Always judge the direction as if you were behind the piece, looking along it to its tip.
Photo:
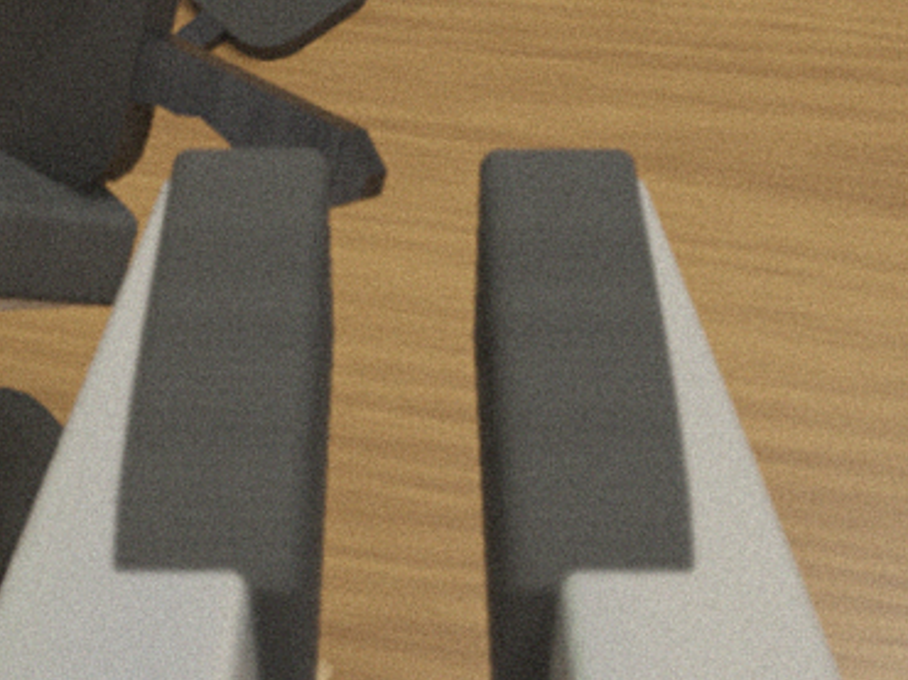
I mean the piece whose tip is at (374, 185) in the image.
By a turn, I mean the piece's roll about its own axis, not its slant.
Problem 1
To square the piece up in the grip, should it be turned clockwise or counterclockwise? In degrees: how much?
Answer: Counterclockwise, 4°
